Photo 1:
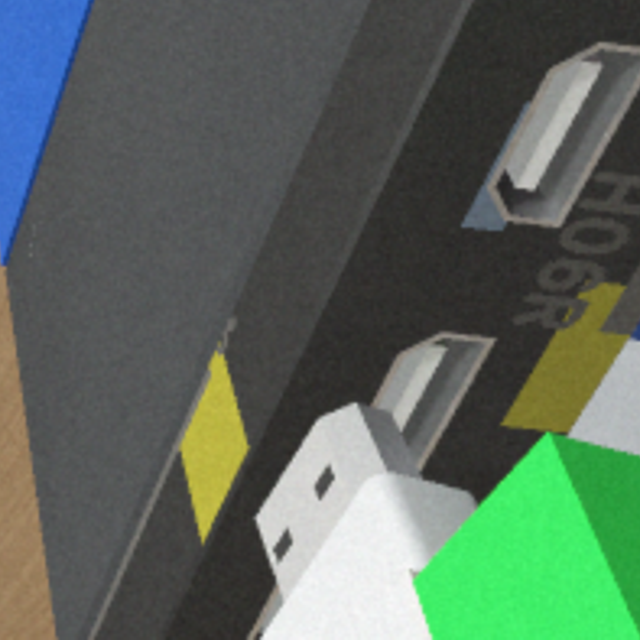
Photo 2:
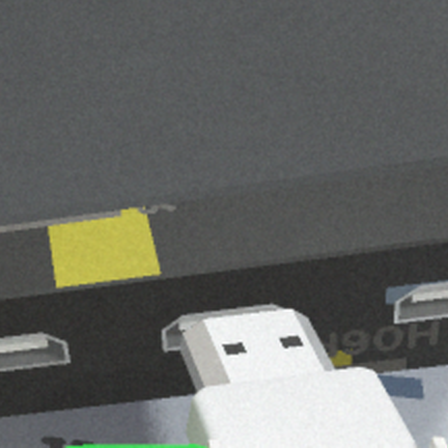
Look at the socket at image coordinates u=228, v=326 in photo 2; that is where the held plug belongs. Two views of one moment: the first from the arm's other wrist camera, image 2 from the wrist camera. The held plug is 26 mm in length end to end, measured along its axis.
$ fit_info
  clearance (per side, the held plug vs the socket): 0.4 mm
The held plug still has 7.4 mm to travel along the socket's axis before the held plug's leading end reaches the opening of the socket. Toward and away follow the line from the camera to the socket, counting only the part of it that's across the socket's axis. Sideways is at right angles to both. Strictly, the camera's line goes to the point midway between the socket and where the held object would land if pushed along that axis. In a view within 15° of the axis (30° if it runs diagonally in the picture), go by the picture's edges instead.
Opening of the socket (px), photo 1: [414, 405]
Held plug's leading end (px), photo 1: [314, 473]
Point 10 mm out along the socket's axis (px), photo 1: [458, 522]
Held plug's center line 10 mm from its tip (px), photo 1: [360, 591]
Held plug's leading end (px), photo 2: [243, 326]
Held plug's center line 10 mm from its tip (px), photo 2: [282, 407]
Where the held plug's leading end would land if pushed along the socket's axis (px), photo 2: [227, 271]
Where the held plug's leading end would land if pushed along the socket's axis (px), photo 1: [288, 388]

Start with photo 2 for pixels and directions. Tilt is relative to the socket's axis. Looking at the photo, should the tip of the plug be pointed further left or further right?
It should be pointed further right.

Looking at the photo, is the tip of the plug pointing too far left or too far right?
It's pointing too far left.

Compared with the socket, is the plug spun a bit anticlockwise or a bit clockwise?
clockwise

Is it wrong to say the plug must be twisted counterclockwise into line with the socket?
No

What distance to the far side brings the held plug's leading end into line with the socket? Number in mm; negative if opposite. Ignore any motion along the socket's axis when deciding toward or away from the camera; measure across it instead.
10

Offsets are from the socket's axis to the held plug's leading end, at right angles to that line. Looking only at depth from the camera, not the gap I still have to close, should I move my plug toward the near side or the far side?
Toward the far side.

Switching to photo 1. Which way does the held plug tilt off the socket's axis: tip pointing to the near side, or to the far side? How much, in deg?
6° to the far side

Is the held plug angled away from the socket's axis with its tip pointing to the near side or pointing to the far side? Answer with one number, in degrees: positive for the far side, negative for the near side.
6
